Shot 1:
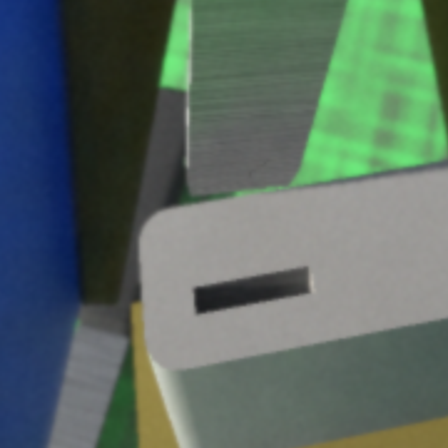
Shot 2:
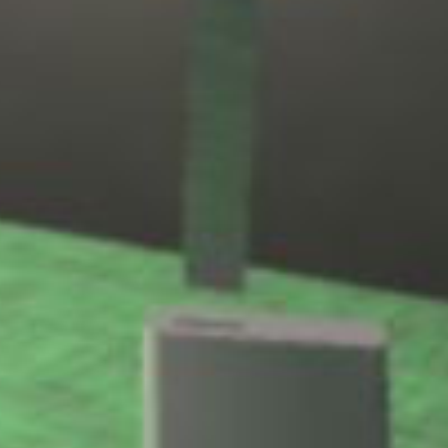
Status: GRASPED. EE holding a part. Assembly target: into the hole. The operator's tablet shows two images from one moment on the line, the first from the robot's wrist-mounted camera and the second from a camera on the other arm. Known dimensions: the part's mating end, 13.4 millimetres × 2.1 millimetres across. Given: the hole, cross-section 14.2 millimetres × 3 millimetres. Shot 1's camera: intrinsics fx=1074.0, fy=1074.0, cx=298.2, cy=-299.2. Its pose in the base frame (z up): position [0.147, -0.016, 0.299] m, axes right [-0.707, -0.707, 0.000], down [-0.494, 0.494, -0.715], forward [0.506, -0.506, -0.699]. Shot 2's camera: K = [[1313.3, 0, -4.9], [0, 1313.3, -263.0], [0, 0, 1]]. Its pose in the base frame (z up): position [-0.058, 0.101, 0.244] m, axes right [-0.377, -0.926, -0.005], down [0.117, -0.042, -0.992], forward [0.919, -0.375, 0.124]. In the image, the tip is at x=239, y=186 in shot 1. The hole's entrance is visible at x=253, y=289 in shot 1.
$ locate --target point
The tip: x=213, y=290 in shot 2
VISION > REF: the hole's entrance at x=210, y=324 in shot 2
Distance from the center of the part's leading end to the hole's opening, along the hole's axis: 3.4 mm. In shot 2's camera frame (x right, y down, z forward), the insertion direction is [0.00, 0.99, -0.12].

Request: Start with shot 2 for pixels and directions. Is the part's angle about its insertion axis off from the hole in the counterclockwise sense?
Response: No.
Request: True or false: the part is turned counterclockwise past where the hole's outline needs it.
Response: False
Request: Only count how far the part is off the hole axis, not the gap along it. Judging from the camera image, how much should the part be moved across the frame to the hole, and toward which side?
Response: 1 mm toward the left
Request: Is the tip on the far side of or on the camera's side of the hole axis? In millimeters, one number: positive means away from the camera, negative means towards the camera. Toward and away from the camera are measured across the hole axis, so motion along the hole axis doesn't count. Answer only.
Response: 11
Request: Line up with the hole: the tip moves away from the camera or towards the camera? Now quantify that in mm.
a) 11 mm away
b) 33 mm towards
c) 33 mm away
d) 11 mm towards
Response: d
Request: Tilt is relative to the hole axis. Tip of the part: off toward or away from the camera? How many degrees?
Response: Away, 6°
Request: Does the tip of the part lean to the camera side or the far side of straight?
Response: It leans to the far side, by 6°.
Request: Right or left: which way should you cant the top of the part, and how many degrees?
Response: Left, 4 degrees
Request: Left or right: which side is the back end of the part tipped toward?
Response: Right
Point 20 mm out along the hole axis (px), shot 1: x=248, y=227
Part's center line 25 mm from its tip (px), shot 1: x=250, y=115
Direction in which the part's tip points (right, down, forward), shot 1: [-0.09, 0.64, 0.76]
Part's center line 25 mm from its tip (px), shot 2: x=218, y=170
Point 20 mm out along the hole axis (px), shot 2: x=208, y=220
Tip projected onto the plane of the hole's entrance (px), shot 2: x=213, y=308
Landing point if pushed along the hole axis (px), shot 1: x=241, y=197
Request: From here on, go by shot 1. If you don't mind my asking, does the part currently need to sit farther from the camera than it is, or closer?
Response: closer
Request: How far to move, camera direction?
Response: 11 mm toward the camera.
